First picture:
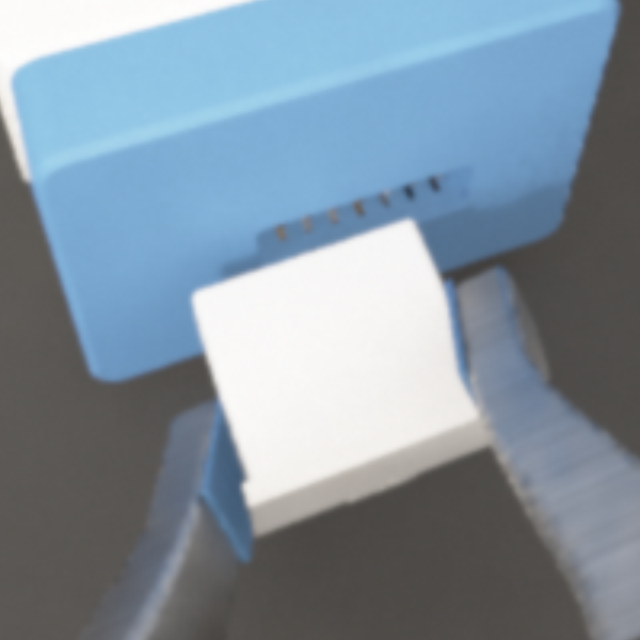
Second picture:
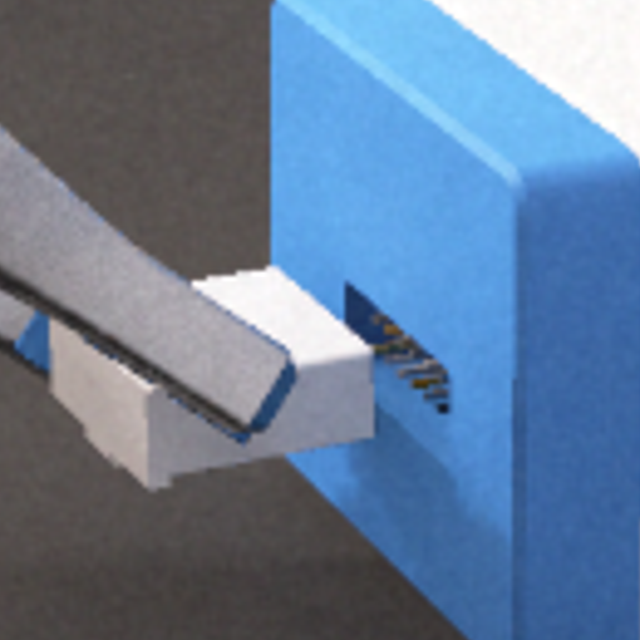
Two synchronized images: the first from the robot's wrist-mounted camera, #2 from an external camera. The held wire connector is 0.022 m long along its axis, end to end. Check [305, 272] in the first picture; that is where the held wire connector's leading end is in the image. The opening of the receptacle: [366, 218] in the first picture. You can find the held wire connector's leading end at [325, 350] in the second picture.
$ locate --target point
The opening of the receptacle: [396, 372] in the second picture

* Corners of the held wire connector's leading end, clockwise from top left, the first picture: [191, 291], [413, 216], [409, 254], [198, 328]
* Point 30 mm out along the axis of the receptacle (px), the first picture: [481, 489]
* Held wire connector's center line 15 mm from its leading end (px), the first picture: [356, 406]
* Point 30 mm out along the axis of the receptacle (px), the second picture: [74, 425]
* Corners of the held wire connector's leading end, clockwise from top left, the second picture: [275, 264], [375, 349], [377, 440], [277, 352]
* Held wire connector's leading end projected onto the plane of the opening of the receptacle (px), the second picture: [361, 344]
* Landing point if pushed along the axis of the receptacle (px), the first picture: [294, 243]
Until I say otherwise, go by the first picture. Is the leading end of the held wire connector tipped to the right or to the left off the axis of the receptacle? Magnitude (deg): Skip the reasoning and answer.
0 deg
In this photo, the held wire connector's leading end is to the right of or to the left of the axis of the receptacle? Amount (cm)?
0.81 cm left
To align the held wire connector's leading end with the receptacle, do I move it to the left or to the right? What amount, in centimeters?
0.81 cm right
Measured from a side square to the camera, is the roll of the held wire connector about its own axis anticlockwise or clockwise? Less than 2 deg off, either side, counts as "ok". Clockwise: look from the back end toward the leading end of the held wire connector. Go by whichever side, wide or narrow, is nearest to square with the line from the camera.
Clockwise
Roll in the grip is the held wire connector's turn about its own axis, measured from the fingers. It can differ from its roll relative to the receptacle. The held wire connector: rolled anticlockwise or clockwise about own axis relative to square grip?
Clockwise
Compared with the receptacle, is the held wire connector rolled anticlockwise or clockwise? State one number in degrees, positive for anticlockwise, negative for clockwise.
1
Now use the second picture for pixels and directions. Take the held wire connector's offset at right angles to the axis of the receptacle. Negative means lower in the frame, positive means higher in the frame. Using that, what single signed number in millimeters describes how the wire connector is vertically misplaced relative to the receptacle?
+2.9 mm
